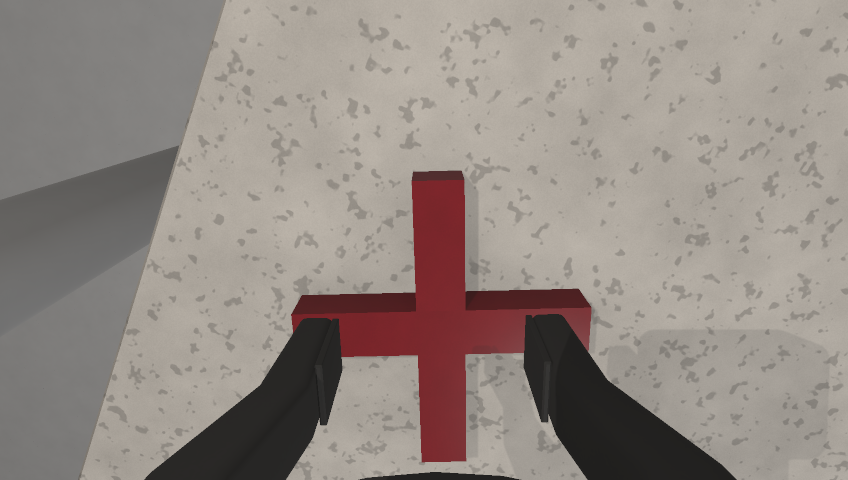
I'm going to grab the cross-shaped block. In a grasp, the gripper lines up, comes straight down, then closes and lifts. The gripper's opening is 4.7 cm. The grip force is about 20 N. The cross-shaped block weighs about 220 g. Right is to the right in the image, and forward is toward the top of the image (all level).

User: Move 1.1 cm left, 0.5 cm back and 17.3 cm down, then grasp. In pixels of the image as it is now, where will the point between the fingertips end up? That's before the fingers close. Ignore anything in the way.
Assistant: (410, 202)

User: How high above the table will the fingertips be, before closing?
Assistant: 0.9 cm

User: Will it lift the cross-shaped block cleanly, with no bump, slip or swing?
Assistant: No.

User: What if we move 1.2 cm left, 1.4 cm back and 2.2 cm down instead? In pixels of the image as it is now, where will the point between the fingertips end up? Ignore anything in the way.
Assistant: (390, 348)

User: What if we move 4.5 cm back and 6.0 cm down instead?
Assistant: (430, 373)
